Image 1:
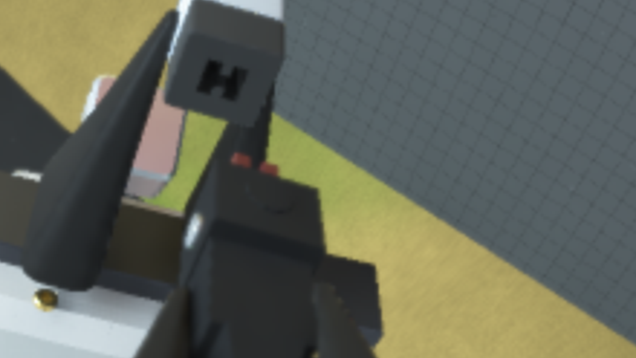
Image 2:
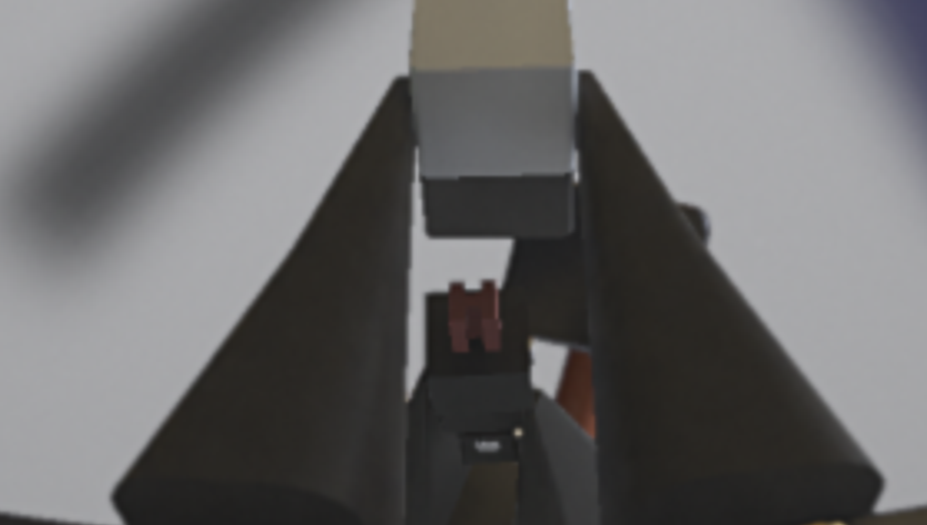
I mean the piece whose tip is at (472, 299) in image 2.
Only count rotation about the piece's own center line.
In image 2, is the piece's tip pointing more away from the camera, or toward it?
Toward
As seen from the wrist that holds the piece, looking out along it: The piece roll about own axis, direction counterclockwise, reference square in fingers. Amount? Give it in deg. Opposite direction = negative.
-23
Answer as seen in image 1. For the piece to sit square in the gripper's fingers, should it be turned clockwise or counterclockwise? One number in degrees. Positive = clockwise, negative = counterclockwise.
-23
